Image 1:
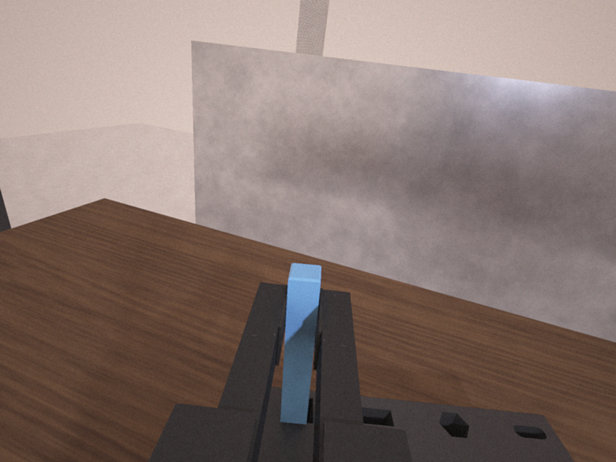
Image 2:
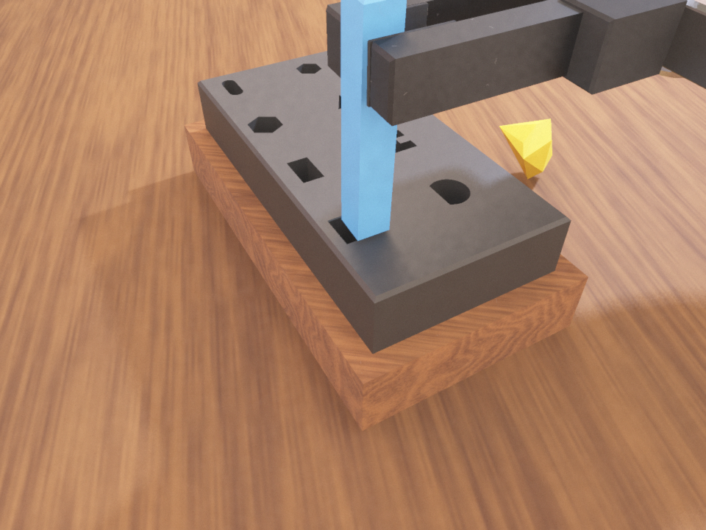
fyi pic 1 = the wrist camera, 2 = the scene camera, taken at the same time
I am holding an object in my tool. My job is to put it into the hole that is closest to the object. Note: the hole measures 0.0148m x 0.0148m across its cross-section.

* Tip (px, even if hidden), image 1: (294, 412)
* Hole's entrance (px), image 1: (299, 408)
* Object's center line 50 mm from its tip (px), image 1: (300, 339)
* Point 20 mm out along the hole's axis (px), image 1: (303, 382)
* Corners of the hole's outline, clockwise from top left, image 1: (286, 395), (313, 398), (312, 422), (284, 420)
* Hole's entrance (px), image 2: (354, 225)
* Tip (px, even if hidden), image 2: (365, 226)
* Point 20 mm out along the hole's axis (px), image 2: (355, 182)
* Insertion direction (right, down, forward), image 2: [0.00, 0.73, 0.69]
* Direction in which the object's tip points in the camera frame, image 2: [-0.01, 0.69, 0.72]
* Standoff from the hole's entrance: 0.001 m
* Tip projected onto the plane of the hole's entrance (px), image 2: (365, 227)
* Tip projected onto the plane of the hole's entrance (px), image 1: (294, 413)

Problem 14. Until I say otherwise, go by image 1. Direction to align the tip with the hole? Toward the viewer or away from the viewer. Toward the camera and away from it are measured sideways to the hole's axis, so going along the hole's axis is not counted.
Away

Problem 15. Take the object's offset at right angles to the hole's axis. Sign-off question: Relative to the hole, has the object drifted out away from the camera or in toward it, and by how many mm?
In toward the camera, 3 mm

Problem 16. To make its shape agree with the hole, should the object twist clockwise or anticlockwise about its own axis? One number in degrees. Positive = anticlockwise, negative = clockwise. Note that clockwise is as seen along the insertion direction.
2

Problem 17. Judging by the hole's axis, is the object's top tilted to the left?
Yes

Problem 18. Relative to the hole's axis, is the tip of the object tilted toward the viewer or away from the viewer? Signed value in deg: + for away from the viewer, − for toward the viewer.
-1

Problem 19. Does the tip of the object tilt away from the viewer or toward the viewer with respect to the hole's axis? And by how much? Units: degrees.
Toward, 1°

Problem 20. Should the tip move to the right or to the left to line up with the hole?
Right

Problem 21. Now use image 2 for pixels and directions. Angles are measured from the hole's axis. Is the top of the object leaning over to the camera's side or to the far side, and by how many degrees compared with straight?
To the camera's side, 3 degrees.

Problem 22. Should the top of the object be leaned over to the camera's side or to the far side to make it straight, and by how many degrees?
To the far side, 3 degrees.

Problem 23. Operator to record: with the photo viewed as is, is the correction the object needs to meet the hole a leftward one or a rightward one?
Leftward

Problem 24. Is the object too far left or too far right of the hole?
right
